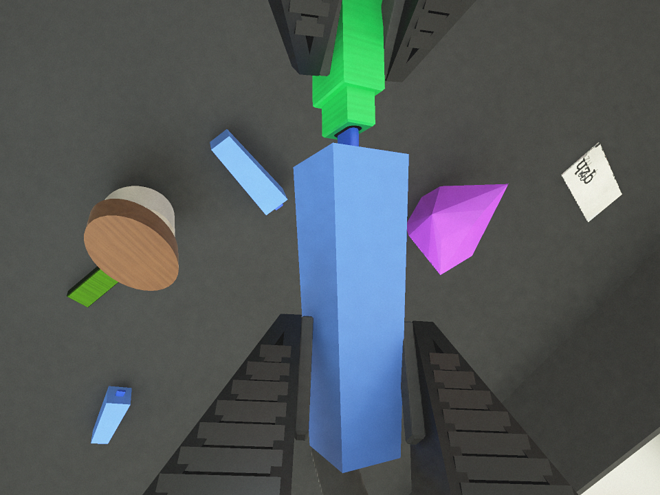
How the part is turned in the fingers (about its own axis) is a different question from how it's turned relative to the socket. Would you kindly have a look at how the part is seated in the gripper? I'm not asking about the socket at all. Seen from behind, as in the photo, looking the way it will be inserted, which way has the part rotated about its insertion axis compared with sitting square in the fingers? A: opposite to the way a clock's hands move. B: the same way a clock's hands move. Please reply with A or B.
B

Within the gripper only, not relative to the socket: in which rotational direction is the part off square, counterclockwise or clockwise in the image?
Clockwise
